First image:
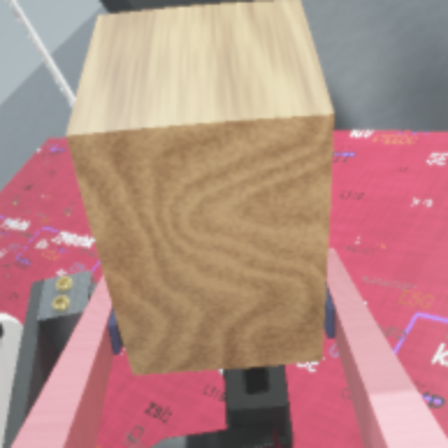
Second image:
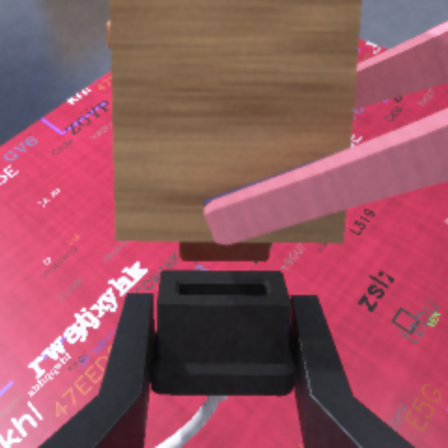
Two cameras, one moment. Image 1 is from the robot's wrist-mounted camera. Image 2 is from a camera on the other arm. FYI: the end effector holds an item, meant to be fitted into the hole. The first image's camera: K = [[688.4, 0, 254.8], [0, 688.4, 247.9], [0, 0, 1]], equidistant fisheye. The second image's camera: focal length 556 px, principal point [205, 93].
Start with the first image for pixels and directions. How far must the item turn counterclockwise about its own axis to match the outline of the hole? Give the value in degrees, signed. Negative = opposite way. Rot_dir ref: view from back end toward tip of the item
0
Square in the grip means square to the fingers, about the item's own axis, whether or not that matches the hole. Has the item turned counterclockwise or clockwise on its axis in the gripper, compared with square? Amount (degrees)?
0°
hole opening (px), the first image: [253, 357]
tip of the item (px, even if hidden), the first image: [227, 332]
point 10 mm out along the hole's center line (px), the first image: [252, 333]
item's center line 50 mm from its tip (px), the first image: [210, 170]
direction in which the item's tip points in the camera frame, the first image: [0.04, 0.71, 0.70]
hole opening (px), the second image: [222, 286]
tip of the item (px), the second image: [224, 256]
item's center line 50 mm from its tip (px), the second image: [229, 32]
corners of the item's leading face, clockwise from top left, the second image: [182, 252], [265, 252], [267, 261], [181, 260]
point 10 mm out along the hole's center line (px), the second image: [223, 248]
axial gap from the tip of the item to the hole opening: 11.1 mm
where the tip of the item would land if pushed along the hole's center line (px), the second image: [223, 301]
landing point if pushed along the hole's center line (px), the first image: [230, 359]
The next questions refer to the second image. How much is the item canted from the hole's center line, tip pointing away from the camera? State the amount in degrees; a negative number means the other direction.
0
